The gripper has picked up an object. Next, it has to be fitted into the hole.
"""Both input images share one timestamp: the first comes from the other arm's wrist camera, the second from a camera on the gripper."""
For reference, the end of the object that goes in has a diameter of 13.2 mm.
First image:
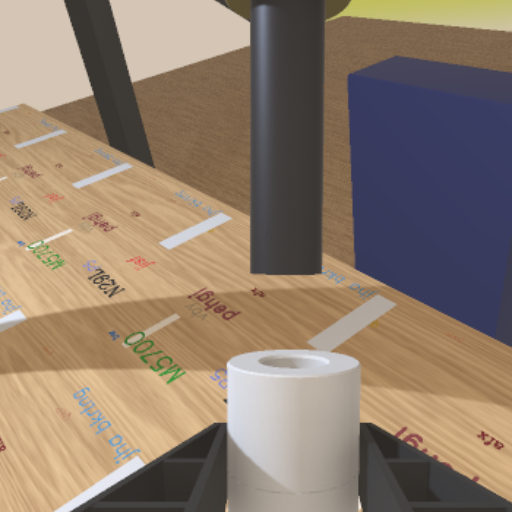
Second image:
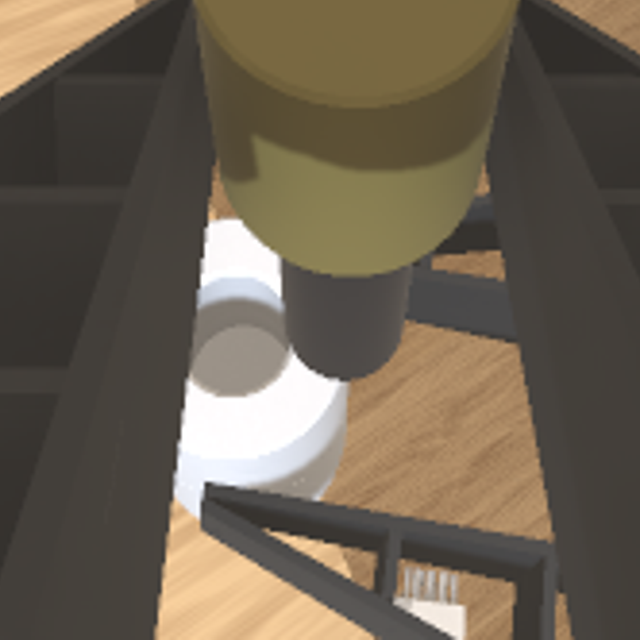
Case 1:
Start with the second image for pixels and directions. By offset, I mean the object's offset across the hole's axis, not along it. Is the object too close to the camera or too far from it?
Too close
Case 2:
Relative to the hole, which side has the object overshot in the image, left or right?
Right
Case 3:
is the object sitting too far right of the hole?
yes
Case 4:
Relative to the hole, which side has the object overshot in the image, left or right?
Right
